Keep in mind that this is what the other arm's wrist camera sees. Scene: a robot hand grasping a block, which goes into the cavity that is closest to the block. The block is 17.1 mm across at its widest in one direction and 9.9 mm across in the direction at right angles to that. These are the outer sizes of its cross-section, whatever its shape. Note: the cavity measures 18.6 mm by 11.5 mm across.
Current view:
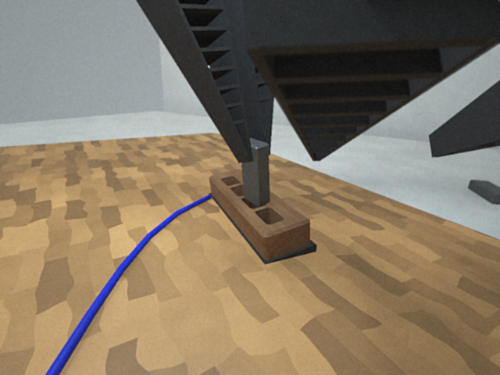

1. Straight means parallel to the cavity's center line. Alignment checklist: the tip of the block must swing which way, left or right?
right
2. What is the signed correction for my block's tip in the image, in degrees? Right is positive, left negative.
2°
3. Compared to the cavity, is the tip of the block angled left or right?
Left.
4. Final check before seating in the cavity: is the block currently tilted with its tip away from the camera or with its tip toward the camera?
It is tilted with its tip 4° away from the camera.
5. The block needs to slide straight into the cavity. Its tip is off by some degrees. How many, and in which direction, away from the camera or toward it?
4 degrees, away from the camera.
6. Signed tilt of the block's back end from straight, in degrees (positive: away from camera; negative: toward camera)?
-4°
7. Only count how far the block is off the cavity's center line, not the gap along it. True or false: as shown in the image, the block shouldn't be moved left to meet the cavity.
False
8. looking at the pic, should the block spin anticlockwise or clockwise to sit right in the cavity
clockwise
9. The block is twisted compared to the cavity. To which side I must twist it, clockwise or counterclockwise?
Clockwise
